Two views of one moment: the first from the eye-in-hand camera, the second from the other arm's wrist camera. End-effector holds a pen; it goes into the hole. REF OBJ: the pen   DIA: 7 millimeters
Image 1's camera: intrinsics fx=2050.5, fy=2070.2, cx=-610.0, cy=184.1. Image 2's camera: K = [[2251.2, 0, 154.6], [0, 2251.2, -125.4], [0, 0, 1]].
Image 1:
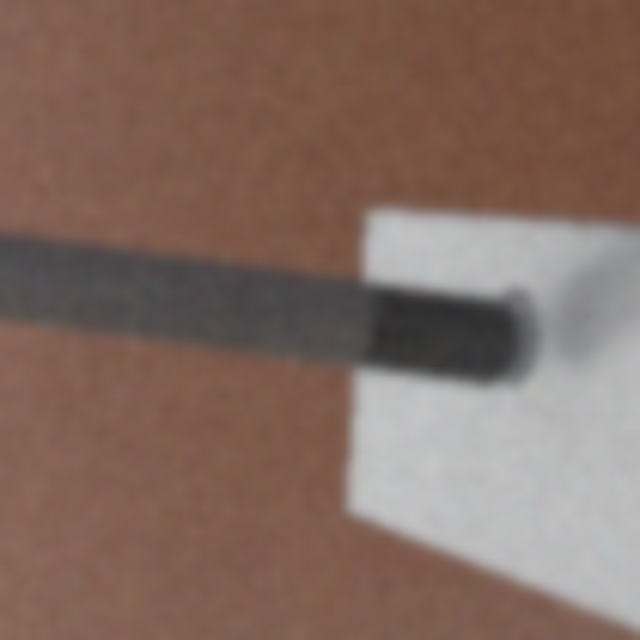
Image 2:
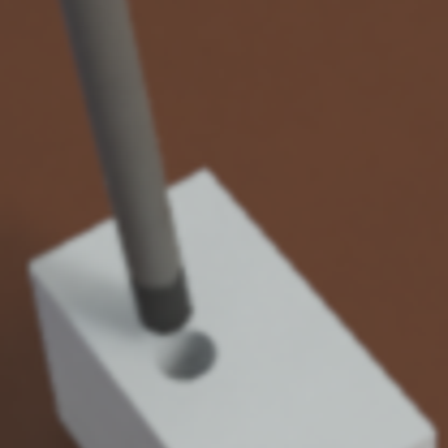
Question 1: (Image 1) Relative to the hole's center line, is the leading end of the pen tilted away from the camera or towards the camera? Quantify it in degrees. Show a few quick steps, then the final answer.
If it were straight, the pen would be seen about 63° from end-on
It's seen about 65° from end-on
Its back end leans 65 - 63 = 2° away from the camera, so its leading end points towards the camera
Answer: 2° towards
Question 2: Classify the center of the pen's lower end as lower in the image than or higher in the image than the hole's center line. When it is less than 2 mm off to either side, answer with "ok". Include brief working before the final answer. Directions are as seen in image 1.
Leading end at (506, 344), hole at (513, 337)
Gap along the axis ≈ 2.9 mm
Pushed straight in, it lands at (543, 346)
Its miss has a component of 7.1 px down in the image
Scale that way ≈ 12.85 px/mm
Offset = 7.1 / 12.85 = 0.6 mm
Answer: ok
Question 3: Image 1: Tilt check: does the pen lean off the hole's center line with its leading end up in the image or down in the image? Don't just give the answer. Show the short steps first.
Leading end at (506, 344)
30 mm back along its center line: (115, 291)
If it were straight, that would be at (116, 320)
The difference has a component of 28.7 px up in the image
At about 12.91 px/mm, that's 28.7 / 12.91 = 2.2 mm
Its back end leans asin(2.2 / 30) = 4° that way, so its leading end points down in the image
Answer: Down
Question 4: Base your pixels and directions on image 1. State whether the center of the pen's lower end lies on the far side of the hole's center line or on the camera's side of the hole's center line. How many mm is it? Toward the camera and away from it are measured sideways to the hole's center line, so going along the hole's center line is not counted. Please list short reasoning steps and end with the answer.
Image 1: leading end at (506, 344), hole at (513, 337)
Image 2: leading end at (166, 316), hole at (185, 354)
Let g be the gap along the axis, d the offset away from image 1's camera, and s the offset downward in image 1
s ≈ 0.6 mm
In image 1 it looks 0.5 mm out along the axis: 0.89 g + 0.46 d = 0.5
In image 2 it looks 5.0 mm out along the axis: 0.6 g - 0.69 d + 0.39 s = 5.0
Solving: g = 2.9 mm, d = -4.4 mm
Answer: 4.4 mm to the camera's side
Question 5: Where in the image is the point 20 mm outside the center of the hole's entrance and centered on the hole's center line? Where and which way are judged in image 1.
(260, 322)
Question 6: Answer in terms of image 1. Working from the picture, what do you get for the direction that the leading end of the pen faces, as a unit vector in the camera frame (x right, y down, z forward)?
[0.99, 0.13, -0.06]
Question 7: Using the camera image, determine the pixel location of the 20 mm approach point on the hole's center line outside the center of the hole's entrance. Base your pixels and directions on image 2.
(171, 252)
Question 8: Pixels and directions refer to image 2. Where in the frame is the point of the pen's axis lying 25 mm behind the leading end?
(138, 197)
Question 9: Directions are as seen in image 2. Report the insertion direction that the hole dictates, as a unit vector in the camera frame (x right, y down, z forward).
[0.09, 0.75, 0.65]
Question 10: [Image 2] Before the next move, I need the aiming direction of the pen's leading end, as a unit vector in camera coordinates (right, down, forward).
[0.14, 0.70, 0.70]
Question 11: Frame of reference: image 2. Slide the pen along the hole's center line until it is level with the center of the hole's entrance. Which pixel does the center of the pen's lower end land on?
(168, 330)
